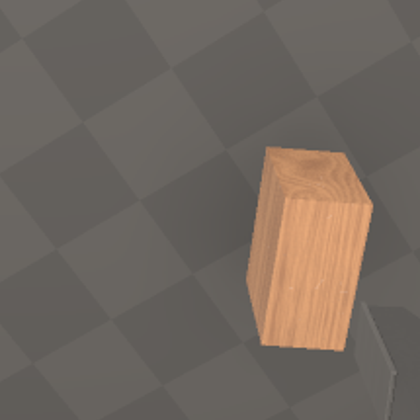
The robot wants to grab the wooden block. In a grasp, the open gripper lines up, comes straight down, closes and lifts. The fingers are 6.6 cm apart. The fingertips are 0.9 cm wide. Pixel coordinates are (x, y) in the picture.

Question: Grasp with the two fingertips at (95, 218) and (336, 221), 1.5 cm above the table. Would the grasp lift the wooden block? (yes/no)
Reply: no
